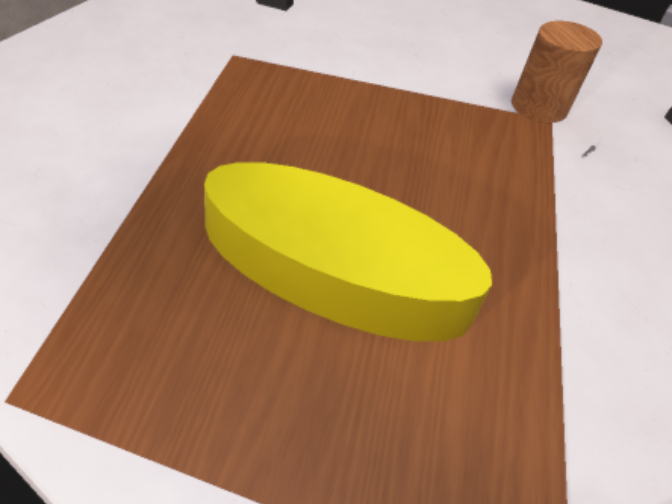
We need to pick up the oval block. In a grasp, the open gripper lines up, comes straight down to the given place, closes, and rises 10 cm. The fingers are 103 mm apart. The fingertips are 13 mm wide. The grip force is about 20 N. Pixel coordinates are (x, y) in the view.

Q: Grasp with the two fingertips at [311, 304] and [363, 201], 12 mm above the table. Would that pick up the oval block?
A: Yes
